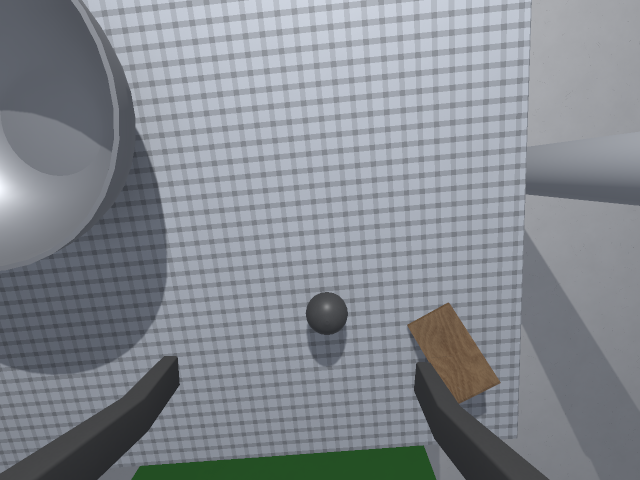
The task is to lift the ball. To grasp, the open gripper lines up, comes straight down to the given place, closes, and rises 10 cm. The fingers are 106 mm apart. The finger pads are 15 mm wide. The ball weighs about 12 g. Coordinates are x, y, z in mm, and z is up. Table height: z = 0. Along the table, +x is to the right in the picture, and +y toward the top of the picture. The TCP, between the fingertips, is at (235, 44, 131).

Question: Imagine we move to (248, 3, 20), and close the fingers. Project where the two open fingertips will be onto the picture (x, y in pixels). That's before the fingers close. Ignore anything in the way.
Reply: (259, 334) and (389, 337)

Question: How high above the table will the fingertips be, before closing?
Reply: 20 mm

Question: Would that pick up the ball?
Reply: No

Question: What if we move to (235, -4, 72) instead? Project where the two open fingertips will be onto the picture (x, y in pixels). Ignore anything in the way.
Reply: (224, 382) and (385, 386)

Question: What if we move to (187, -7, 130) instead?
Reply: (90, 463) and (307, 469)
